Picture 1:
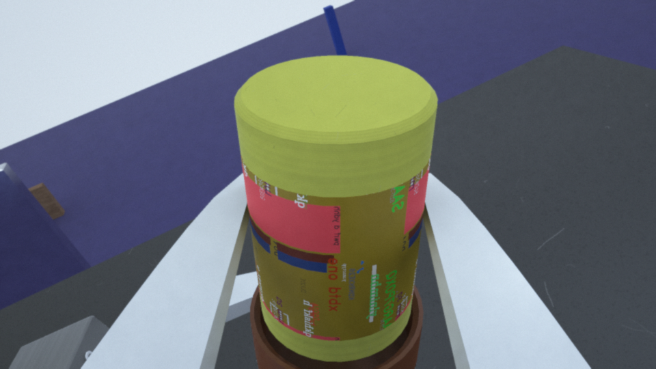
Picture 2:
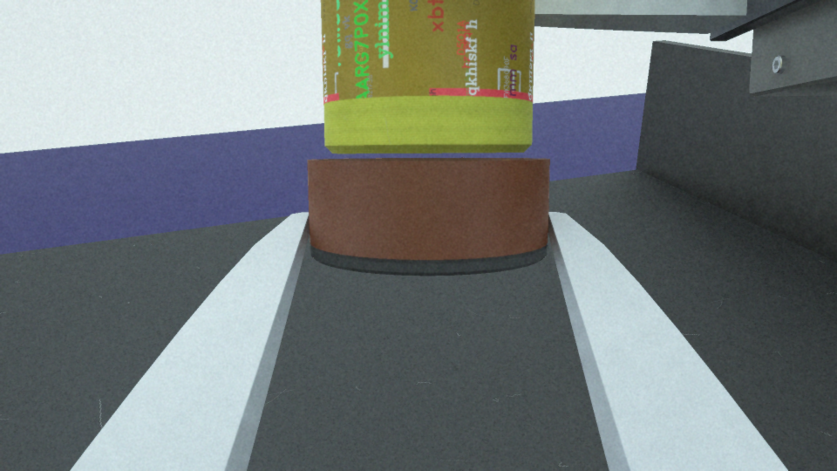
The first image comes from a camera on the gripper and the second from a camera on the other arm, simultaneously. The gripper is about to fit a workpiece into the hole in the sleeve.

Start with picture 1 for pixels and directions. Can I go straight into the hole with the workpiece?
Yes. It's lined up and straight, so guide it straight in.
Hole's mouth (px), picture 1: (336, 303)
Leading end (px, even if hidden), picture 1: (336, 300)
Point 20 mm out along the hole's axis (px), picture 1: (336, 264)
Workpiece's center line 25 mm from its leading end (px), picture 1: (336, 250)
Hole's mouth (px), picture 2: (428, 159)
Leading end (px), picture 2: (428, 153)
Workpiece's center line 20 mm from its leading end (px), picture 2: (427, 76)
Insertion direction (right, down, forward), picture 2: [0.00, 0.99, 0.14]
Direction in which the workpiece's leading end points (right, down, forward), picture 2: [0.01, 0.99, 0.14]
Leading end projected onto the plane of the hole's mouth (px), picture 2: (428, 159)
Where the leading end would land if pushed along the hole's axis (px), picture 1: (336, 303)
